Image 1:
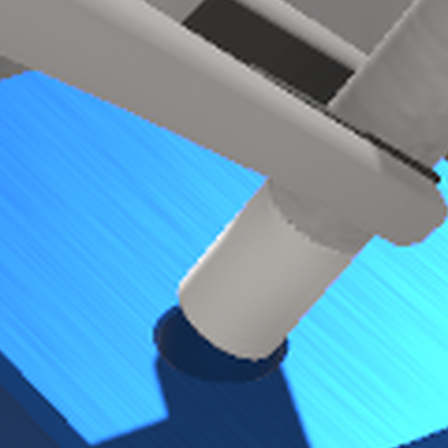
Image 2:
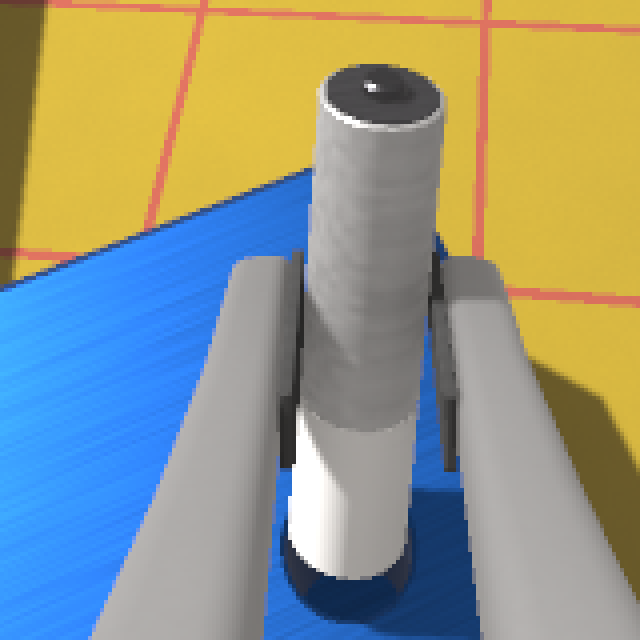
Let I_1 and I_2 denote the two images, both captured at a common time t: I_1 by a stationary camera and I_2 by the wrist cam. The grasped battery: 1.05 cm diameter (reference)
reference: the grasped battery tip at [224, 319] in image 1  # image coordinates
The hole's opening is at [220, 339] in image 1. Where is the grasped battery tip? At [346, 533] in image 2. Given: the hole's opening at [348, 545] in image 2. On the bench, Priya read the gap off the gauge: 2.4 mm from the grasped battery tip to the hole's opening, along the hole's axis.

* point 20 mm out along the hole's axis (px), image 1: [235, 173]
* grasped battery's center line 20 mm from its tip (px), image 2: [362, 342]
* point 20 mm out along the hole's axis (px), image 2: [344, 461]
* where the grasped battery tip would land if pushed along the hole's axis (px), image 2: [347, 542]
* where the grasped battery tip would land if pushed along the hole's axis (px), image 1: [222, 338]
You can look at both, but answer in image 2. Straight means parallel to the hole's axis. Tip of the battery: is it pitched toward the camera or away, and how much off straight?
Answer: Toward, 28°
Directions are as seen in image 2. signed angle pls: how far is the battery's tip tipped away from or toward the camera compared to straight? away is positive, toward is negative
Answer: -28°
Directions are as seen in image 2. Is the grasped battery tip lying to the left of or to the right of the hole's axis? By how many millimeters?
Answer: 0 mm
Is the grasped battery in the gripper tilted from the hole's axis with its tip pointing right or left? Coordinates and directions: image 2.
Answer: left
